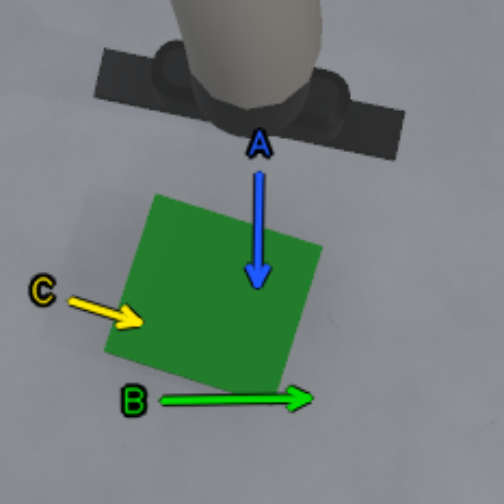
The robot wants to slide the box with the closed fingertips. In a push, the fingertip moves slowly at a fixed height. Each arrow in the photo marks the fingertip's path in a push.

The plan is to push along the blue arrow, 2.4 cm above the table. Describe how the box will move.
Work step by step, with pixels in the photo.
The push goes from (259, 174) to (257, 284).
In the photo, it goes mostly down.
The center of mass is at (214, 301).
The push's line passes right of the center of mass.
Pushing down, right of the center of mass, turns it clockwise.
Answer: It slides, and turns clockwise by about 10° (seen from above).
